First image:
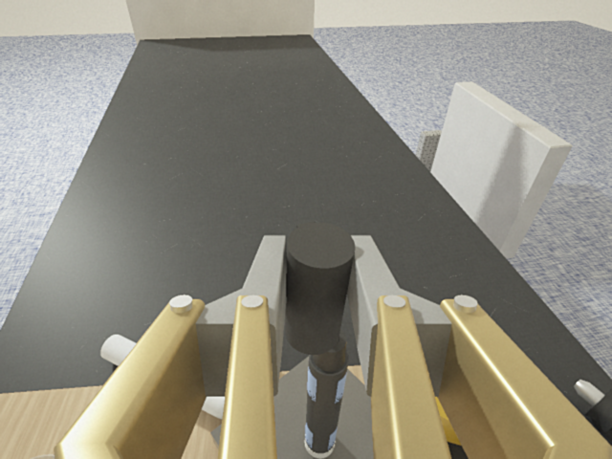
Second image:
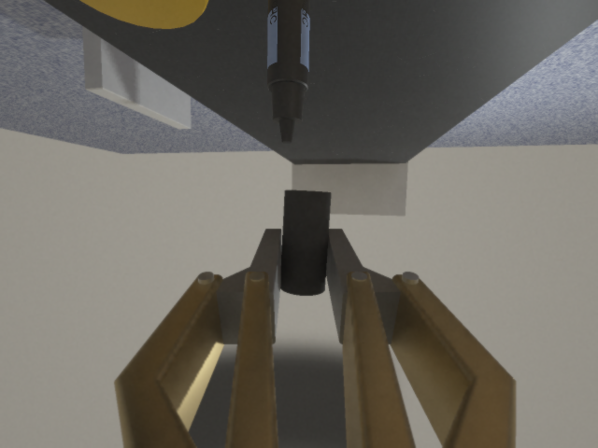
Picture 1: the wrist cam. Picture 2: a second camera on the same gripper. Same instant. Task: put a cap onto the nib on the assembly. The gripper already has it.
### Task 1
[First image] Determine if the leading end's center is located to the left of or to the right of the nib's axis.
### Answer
left
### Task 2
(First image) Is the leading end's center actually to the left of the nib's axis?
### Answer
yes
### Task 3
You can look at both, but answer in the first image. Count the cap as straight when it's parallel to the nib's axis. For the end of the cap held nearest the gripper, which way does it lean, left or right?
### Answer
right
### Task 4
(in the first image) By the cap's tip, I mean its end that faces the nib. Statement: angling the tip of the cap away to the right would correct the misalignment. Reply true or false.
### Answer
true
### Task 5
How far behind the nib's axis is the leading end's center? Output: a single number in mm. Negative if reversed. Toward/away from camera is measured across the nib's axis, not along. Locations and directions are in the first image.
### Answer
-20.5
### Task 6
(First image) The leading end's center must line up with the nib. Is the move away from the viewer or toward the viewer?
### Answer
away
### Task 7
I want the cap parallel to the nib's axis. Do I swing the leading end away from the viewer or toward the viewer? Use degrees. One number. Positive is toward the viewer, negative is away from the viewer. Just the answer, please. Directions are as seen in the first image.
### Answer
-1
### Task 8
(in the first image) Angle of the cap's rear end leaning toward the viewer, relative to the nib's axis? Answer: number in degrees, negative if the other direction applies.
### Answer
-1
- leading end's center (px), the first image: (312, 330)
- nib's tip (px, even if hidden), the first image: (332, 325)
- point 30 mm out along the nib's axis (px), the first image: (337, 279)
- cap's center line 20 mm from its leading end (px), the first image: (315, 293)
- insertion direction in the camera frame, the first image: [-0.02, 0.76, 0.65]
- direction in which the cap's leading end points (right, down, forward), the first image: [-0.05, 0.77, 0.63]
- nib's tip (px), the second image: (286, 142)
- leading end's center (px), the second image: (307, 191)
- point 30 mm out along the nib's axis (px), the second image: (285, 204)
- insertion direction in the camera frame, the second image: [0.02, -1.00, -0.08]
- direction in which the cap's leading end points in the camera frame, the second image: [0.05, -0.99, -0.10]
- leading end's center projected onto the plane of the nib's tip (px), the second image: (309, 132)
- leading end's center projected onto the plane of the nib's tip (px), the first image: (310, 366)
